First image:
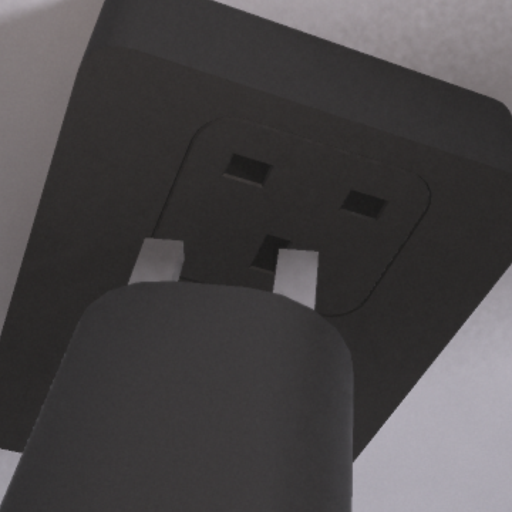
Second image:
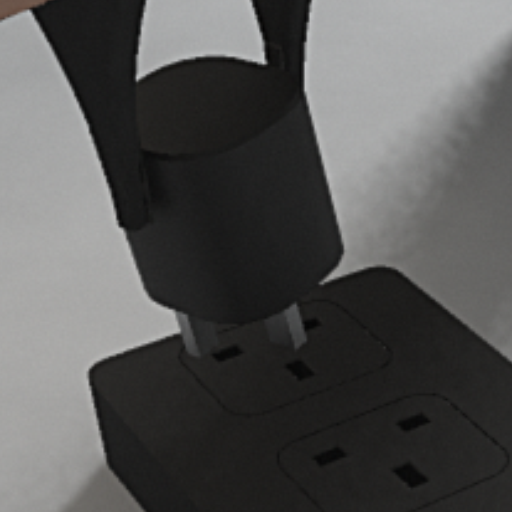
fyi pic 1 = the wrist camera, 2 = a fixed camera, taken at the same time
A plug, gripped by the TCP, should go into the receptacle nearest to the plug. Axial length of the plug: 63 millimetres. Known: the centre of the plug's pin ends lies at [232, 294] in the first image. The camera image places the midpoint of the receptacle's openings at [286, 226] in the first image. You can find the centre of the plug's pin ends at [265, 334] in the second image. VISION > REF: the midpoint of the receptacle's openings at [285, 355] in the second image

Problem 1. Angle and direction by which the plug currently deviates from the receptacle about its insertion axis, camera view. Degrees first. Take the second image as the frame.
21° counterclockwise
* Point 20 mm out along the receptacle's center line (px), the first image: [290, 311]
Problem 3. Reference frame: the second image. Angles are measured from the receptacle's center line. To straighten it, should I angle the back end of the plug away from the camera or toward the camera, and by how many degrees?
Away from the camera, 3 degrees
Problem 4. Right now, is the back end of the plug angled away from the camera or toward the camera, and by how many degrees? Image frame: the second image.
Toward the camera, 3 degrees
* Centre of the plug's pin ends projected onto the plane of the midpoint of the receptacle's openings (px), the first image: [234, 243]
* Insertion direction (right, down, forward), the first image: [0.00, -0.57, 0.82]
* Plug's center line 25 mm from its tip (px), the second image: [239, 247]
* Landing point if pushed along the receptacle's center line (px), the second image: [271, 378]
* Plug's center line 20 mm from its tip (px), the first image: [212, 390]
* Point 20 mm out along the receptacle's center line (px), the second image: [276, 285]
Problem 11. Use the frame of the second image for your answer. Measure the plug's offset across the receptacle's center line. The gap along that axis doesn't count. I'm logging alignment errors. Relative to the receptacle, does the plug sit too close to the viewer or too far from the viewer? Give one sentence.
It sits too close to the viewer.
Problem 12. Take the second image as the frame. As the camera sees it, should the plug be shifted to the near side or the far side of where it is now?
the far side
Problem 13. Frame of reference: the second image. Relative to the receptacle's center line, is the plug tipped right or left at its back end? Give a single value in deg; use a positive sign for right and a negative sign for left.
-7
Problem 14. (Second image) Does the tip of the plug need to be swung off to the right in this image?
No.
